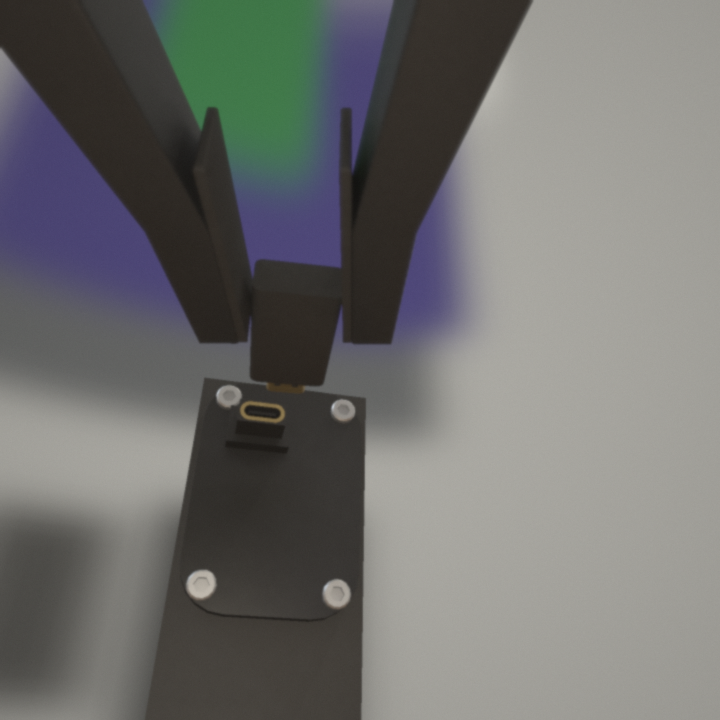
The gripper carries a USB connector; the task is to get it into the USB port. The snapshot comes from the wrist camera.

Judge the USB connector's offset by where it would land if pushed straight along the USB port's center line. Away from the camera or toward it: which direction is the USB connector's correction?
Away from the camera.

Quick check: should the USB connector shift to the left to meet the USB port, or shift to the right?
It should shift to the left.

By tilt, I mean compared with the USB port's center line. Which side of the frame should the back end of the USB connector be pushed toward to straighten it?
Right
